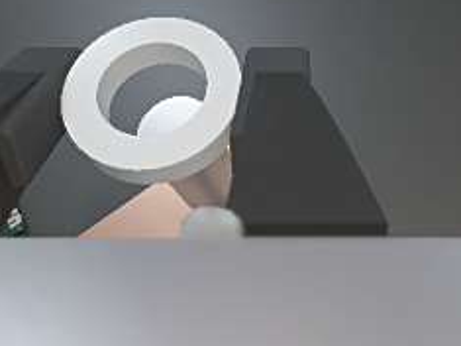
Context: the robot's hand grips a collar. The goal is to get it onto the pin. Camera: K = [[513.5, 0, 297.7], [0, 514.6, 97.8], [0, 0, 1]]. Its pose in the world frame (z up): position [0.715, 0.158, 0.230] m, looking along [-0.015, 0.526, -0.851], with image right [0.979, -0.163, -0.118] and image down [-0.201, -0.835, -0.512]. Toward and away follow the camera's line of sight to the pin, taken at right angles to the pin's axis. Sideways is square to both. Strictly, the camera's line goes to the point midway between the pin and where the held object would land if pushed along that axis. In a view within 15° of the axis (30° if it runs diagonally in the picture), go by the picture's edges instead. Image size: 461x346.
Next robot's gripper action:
Swing the collar's rear end 5 deg left and 5 deg away from the camera, pivoting on its lower end. Shift the collar 4.4 mm away from the camera. Then guide it straight on.
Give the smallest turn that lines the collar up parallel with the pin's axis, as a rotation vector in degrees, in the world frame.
[-2, -7, 0]
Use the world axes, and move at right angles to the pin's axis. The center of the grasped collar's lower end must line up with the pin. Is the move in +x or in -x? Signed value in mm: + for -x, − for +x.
2.5
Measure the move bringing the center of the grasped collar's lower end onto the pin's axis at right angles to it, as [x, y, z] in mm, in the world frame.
[-2.5, 3.7, 0.0]
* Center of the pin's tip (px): [174, 130]
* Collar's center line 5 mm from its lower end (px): [154, 91]
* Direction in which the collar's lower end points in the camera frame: [0.00, 0.51, 0.86]
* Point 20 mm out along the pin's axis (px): [136, 75]
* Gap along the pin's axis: 15.0 mm
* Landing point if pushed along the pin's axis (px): [187, 144]
